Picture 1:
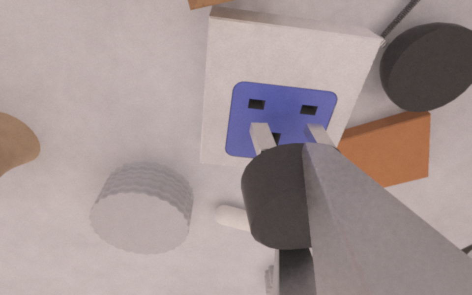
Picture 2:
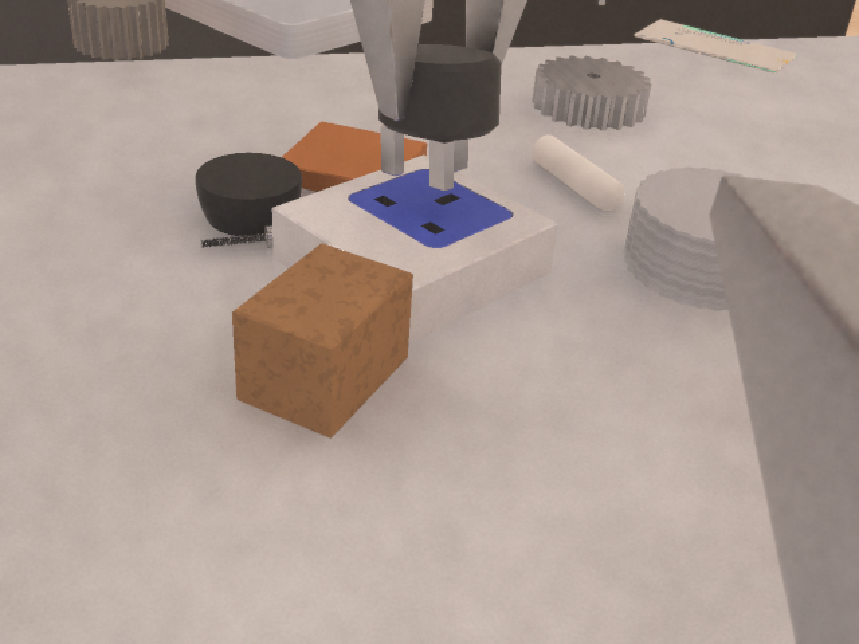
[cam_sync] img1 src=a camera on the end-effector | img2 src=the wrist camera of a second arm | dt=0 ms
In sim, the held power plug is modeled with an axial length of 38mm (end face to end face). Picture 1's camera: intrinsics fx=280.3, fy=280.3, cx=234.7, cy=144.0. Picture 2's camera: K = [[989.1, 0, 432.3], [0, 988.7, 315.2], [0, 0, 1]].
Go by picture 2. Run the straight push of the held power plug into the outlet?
Not yet. Swing the held power plug's back end 4° right and 9° closer to the camera, pivoting on its leading end. Move the held power plug 1.7 mm left and 1.7 mm closer to the camera. Then push it straight in.
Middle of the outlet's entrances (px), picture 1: [277, 126]
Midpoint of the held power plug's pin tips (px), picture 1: [279, 145]
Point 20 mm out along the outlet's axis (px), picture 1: [284, 155]
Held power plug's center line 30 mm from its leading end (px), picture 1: [304, 204]
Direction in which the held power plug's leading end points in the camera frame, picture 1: [-0.16, -0.66, 0.74]
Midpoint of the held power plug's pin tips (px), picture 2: [438, 174]
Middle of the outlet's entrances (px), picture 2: [430, 205]
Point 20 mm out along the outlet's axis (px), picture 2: [434, 148]
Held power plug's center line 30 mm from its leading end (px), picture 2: [438, 79]
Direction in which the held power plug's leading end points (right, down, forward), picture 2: [-0.01, 0.91, 0.42]
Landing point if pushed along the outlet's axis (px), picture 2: [435, 203]
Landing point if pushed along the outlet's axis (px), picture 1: [276, 131]
